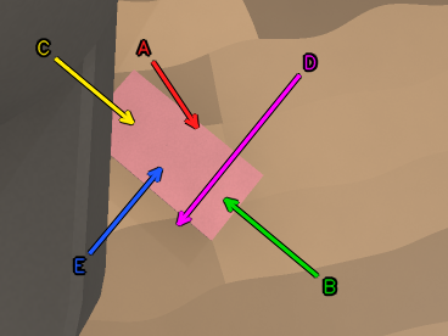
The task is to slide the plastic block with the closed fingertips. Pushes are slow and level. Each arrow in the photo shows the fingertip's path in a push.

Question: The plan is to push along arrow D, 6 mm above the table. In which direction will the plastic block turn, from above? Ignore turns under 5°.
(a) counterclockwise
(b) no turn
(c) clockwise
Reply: c
